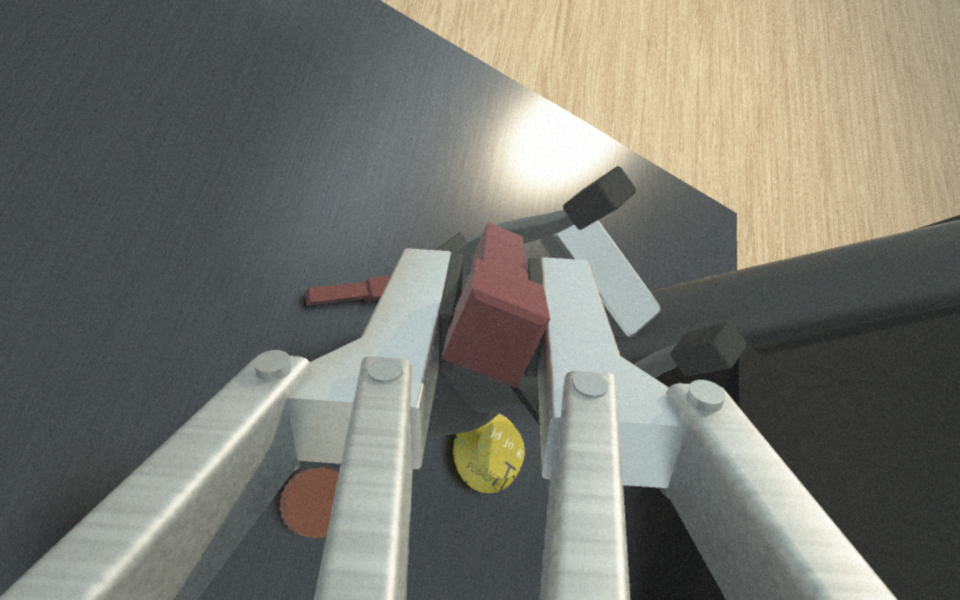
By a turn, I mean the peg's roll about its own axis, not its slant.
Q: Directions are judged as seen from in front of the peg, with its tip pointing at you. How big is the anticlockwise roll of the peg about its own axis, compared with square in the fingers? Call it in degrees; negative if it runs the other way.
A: +19.4
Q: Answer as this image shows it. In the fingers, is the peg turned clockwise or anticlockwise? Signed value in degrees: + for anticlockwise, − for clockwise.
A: -19.4
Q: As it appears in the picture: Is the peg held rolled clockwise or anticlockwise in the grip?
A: Clockwise
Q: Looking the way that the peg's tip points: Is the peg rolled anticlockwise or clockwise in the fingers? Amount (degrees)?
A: Clockwise, 19.4°
